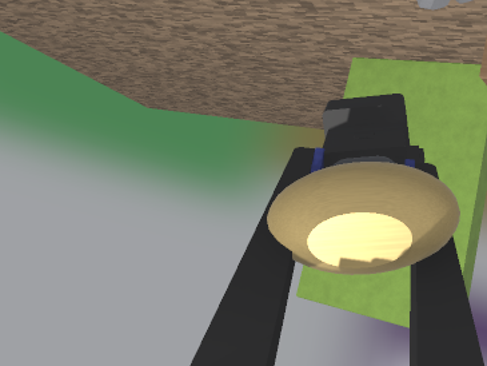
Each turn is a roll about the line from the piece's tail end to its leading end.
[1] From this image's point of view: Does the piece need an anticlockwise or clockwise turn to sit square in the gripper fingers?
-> clockwise
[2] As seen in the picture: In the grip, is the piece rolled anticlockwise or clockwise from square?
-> anticlockwise
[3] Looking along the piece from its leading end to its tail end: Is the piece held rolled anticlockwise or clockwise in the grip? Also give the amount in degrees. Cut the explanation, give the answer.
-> clockwise, 12.7°
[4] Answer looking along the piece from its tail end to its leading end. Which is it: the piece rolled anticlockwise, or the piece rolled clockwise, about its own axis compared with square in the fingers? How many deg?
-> anticlockwise, 12.7°
